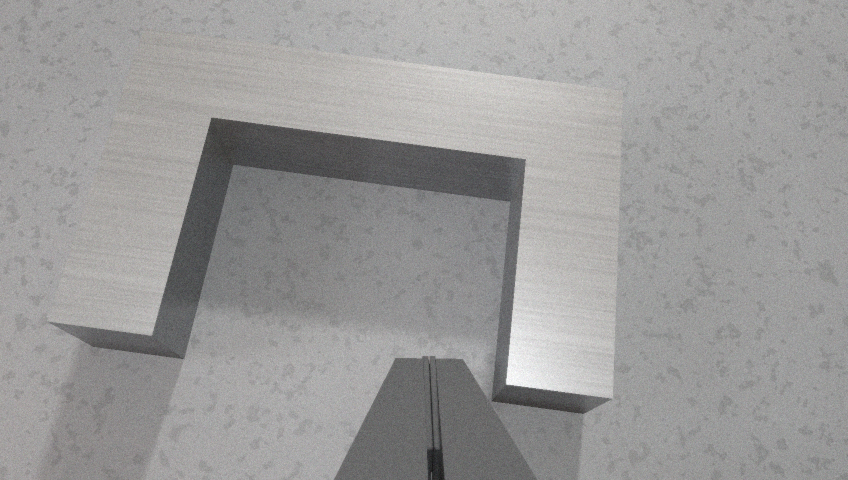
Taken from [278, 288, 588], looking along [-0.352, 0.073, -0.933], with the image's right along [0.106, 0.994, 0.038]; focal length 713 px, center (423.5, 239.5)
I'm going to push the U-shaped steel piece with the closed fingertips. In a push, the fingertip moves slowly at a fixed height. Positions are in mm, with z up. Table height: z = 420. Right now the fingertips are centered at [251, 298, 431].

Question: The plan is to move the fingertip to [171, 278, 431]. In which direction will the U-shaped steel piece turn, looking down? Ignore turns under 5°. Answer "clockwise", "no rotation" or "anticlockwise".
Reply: no rotation
